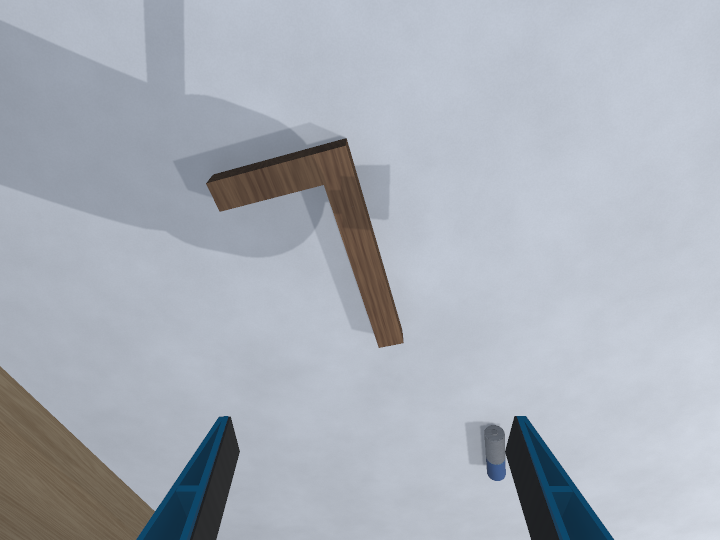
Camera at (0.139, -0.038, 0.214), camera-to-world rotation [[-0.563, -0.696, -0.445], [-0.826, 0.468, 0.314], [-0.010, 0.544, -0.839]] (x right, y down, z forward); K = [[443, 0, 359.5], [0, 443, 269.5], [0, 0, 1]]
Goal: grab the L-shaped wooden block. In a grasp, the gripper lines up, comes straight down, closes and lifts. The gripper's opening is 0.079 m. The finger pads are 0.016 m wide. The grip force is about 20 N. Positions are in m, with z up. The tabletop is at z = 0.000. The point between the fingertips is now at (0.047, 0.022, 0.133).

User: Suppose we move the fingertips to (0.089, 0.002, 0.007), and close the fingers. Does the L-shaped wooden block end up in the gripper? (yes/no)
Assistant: no

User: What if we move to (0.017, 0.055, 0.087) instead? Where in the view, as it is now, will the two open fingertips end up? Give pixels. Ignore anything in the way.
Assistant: (251, 408) and (436, 408)

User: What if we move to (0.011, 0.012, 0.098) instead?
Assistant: (341, 397) and (547, 397)
